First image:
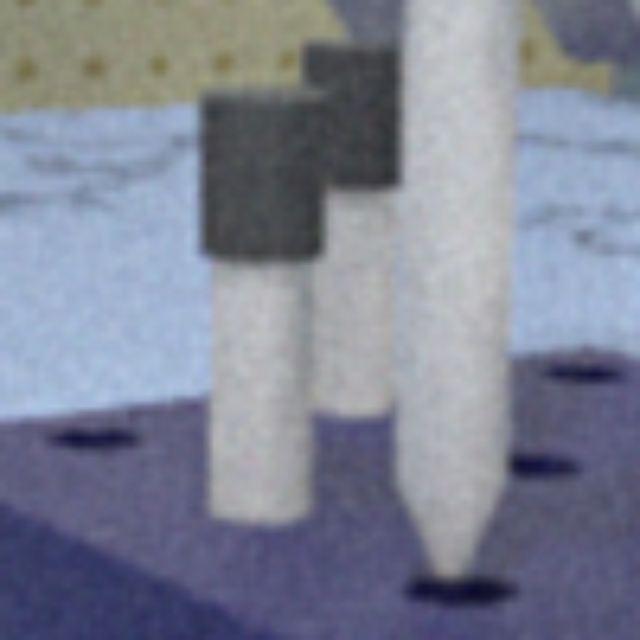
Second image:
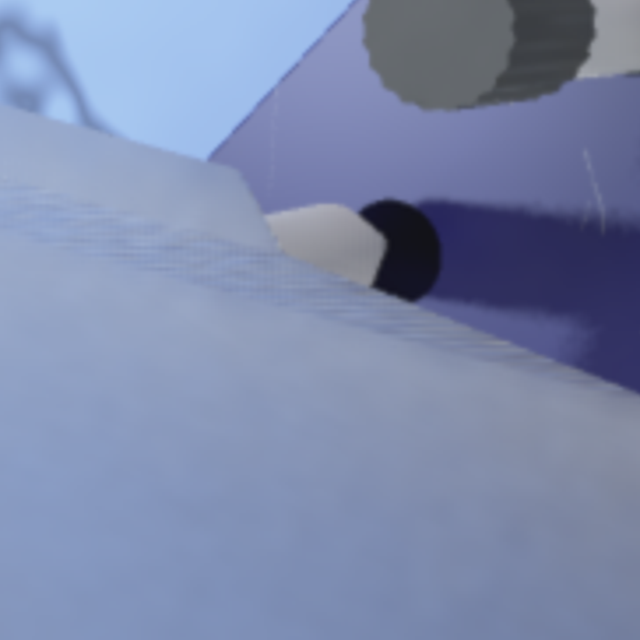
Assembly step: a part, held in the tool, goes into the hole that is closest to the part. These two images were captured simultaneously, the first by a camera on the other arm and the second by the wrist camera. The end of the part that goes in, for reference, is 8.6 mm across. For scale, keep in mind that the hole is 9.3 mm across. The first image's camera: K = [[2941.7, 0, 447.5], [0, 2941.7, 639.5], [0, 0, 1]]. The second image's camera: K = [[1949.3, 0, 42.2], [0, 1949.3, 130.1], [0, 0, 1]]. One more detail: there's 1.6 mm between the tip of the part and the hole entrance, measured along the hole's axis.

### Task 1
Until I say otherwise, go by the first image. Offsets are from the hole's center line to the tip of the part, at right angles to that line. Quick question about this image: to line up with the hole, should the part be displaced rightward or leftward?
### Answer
It should be displaced rightward.

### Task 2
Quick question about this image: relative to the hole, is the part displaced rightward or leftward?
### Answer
It's displaced leftward.

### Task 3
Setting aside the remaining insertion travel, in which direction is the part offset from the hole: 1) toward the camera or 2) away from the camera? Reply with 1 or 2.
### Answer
1

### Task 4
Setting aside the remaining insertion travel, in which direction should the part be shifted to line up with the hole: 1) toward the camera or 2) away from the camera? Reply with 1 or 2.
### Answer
2

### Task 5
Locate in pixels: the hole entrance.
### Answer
[460, 590]

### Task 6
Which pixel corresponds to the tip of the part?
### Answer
[448, 573]

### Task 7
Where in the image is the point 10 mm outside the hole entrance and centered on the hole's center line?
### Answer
[463, 467]

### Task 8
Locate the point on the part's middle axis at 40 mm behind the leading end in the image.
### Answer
[461, 56]

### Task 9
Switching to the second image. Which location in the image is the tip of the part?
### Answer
[374, 244]

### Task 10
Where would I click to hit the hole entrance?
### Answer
[392, 252]

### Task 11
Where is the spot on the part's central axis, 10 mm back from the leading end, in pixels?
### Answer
[316, 258]

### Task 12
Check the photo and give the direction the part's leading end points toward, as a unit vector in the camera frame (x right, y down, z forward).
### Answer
[0.60, -0.07, 0.80]

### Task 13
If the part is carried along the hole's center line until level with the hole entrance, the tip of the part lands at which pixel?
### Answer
[383, 242]

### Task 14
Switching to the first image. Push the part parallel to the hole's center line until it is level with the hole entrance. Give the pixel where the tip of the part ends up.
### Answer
[448, 593]
